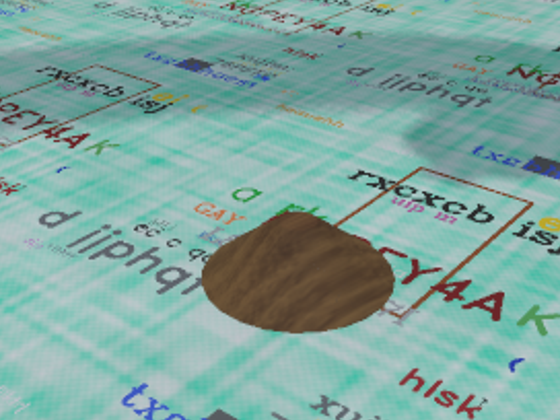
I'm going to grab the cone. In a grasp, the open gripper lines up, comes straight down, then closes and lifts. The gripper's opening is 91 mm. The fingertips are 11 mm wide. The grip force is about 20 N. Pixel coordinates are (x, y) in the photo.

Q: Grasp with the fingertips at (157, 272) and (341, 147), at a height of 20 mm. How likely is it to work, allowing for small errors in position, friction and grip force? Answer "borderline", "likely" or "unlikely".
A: unlikely
